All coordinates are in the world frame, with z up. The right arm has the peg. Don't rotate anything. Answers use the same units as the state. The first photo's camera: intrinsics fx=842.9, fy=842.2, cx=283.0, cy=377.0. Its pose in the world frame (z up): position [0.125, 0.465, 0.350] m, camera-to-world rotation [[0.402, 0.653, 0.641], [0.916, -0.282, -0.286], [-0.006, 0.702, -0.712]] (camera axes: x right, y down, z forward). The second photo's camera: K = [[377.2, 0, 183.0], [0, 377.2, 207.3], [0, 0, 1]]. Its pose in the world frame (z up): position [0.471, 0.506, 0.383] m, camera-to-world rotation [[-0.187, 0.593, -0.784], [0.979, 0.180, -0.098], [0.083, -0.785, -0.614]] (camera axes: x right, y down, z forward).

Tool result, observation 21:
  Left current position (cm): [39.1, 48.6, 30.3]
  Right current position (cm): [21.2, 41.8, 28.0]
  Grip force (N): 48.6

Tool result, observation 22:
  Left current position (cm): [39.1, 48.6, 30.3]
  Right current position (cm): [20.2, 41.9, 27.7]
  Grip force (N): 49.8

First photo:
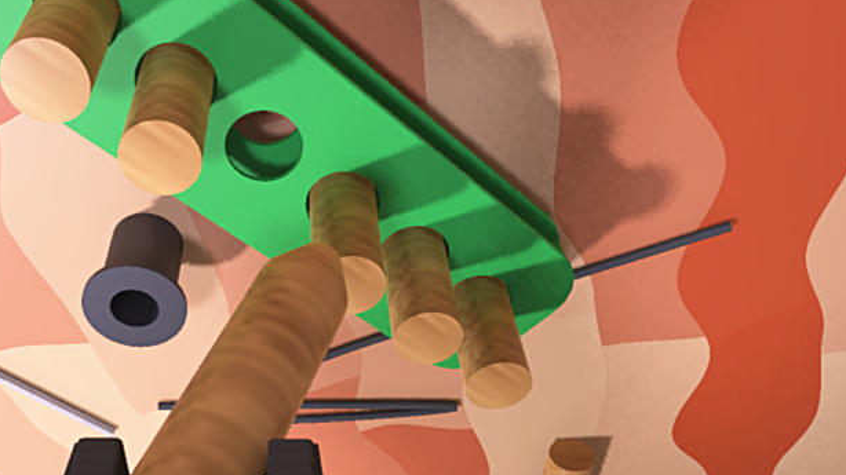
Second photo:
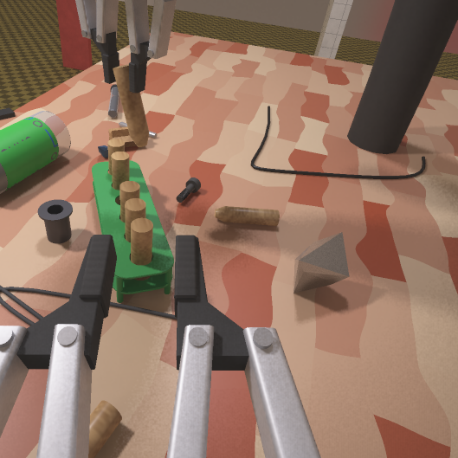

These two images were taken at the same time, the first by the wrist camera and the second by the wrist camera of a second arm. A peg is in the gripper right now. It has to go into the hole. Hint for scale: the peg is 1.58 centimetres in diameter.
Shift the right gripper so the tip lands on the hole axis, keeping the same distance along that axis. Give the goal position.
[20.6, 40.5, 27.7]
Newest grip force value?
49.8 N
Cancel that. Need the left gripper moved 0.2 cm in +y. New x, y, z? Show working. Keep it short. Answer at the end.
Now at [39.1, 48.6, 30.3]
Move by [0.0, 0.2, 0.0]
x: 39.1 + 0.0 = 39.1
y: 48.6 + 0.2 = 48.8
z: 30.3 + 0.0 = 30.3
So: [39.1, 48.8, 30.3]
